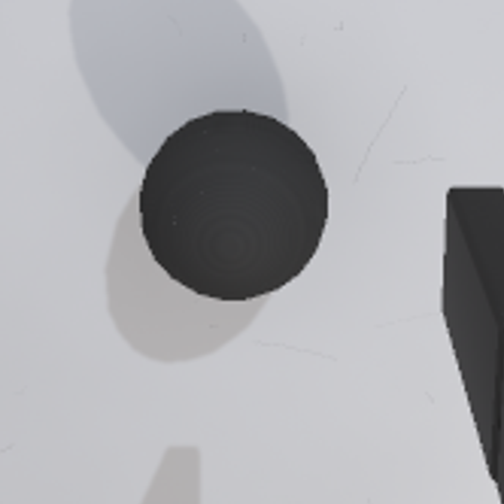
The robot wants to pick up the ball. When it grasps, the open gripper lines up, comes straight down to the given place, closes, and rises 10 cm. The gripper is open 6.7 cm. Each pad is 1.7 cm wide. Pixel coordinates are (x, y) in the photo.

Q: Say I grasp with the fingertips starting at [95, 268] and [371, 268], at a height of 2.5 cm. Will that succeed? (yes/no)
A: yes
